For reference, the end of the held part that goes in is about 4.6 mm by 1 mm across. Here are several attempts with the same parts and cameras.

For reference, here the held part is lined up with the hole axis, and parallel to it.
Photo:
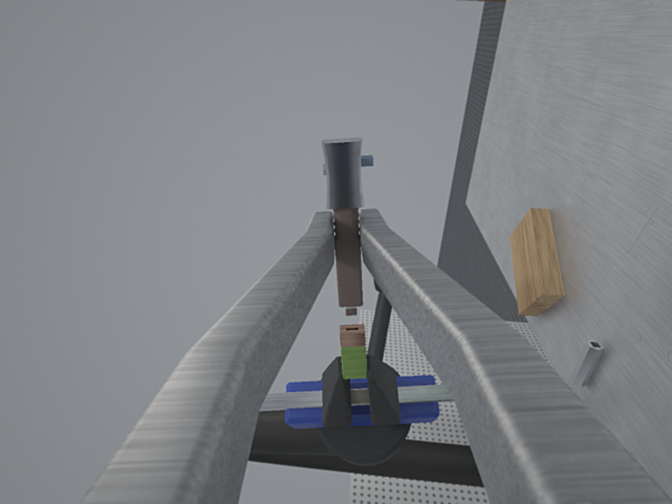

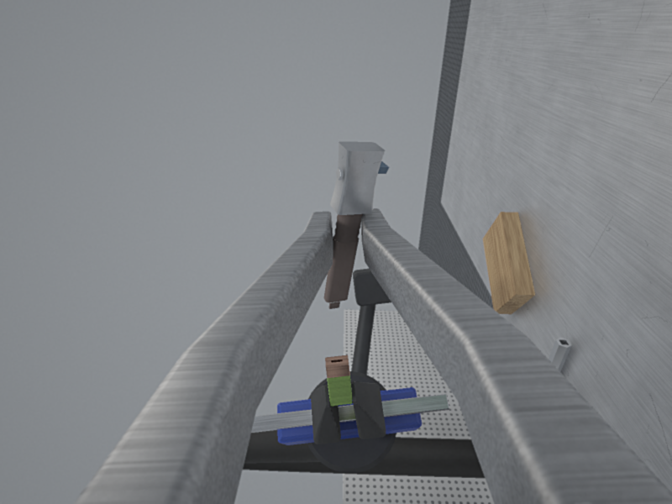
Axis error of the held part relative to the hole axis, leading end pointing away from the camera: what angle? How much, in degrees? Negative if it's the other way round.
9

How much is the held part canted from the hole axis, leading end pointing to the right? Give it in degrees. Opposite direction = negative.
-12

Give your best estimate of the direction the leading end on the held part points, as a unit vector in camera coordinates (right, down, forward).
[-0.13, 0.84, 0.52]

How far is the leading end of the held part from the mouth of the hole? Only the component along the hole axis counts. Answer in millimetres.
28.5 mm

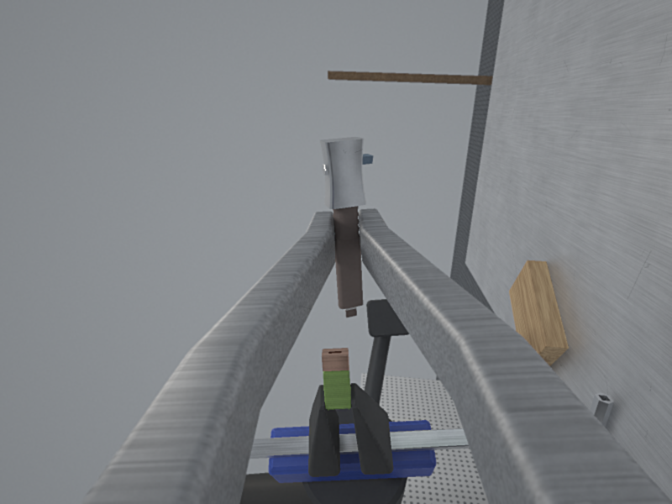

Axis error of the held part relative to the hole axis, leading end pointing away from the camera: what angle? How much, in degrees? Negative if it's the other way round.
8

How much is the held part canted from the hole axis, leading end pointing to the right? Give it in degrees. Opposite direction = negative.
0

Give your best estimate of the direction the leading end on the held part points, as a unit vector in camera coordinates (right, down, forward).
[0.06, 0.93, 0.36]

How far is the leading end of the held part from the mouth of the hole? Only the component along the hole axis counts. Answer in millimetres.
11.8 mm
